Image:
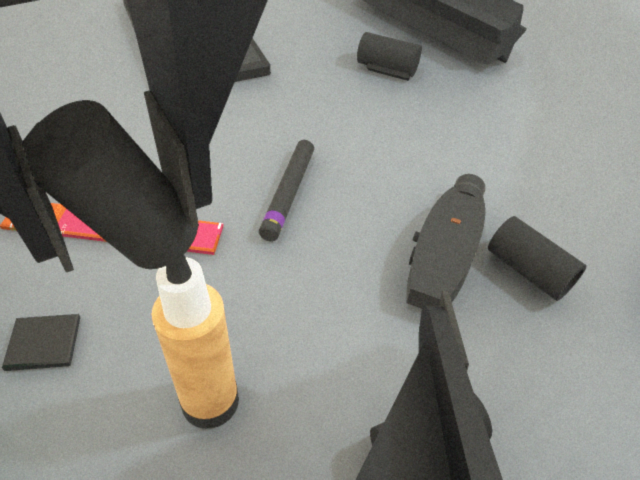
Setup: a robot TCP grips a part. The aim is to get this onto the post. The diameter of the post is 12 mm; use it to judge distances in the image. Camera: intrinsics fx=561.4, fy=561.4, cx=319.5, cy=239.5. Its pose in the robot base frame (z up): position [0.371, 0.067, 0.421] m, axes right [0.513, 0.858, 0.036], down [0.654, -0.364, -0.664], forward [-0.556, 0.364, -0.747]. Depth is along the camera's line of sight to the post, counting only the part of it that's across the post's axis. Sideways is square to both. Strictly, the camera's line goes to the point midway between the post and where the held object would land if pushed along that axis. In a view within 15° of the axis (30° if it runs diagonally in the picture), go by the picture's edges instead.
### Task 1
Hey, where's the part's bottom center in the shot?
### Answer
(162, 234)
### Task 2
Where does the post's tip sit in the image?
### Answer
(172, 248)
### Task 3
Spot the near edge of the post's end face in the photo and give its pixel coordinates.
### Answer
(174, 254)
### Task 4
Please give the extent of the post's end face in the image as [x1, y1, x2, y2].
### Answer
[164, 242, 180, 254]
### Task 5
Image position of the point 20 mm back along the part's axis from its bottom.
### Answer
(108, 181)
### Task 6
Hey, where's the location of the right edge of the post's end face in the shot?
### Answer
(180, 246)
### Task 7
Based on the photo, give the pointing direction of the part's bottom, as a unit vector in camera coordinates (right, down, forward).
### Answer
[0.28, 0.48, 0.83]
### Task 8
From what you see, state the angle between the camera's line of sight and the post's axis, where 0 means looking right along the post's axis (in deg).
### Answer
42.1
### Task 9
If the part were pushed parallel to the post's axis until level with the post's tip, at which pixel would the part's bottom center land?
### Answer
(167, 252)
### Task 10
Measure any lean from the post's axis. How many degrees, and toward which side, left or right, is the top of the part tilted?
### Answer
20.9 degrees, left
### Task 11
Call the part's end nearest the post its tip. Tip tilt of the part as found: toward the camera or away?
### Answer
As found, the tip is tilted 4.4° away from the camera.
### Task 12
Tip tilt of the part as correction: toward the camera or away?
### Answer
As correction, the tip should be tilted 4.4° toward the camera.
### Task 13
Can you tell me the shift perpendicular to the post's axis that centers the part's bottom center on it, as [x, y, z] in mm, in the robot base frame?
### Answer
[-0.4, 1.5, 0.0]
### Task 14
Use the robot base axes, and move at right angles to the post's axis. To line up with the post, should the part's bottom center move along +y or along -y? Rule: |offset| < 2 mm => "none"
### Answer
none
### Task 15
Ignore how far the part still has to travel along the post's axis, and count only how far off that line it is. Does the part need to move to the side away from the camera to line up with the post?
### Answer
Yes
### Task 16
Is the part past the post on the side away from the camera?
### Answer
No
